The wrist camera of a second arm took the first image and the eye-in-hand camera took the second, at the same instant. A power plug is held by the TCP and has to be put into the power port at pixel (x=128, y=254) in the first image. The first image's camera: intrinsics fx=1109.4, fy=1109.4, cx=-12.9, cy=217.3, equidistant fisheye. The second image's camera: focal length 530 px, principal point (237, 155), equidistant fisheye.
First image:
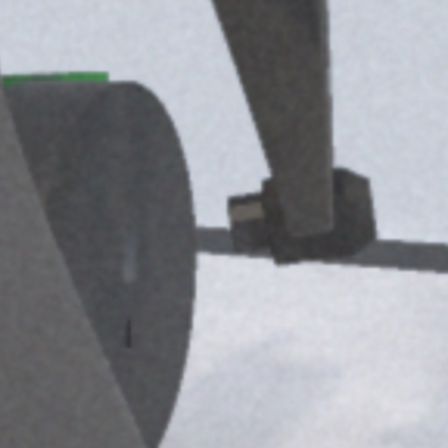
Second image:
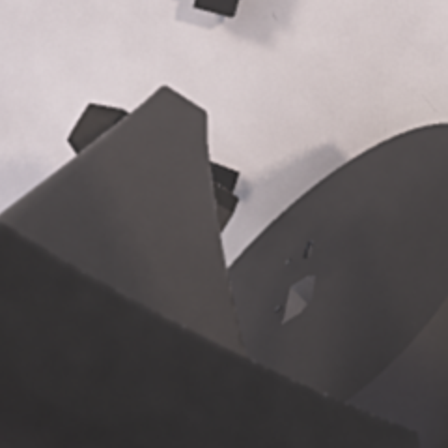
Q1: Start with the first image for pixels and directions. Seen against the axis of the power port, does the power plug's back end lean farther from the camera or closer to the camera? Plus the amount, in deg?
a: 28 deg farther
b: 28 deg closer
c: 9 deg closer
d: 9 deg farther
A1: d
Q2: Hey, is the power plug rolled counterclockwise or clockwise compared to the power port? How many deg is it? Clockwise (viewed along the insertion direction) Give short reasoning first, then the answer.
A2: Across its tip, its midline runs from (226, 205) to (237, 251)
Matched to the power port, that would run from (227, 200) to (236, 256)
So it's rolled about 29° counterclockwise
Answer: 29 deg counterclockwise
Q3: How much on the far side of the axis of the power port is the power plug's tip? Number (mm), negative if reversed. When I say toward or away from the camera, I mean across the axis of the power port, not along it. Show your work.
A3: The first image: tip at (232, 228), power port at (128, 254)
The second image: tip at (225, 211), power port at (300, 295)
Let g be the gap along the axis, d the offset away from the first image's camera, and s the offset downward in the first image
s ≈ -7.8 mm
In the first image it looks 24.5 mm out along the axis: 0.93 g + 0.37 d + 0.01 s = 24.5
In the second image it looks 1.4 mm across the axis (right is positive): -0.77 d + 0.64 s = 1.4
Solving: g = 29.7 mm, d = -8.3 mm
Answer: -8.3
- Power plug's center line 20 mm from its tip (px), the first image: (314, 216)
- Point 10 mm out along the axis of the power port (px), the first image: (165, 257)
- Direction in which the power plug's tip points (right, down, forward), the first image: [-0.93, 0.15, 0.34]
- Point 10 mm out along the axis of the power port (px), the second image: (272, 268)
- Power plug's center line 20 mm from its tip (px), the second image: (141, 159)
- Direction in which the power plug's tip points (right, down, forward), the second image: [0.82, 0.52, 0.21]
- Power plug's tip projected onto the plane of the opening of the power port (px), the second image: (319, 305)
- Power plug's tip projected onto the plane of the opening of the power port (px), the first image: (117, 222)
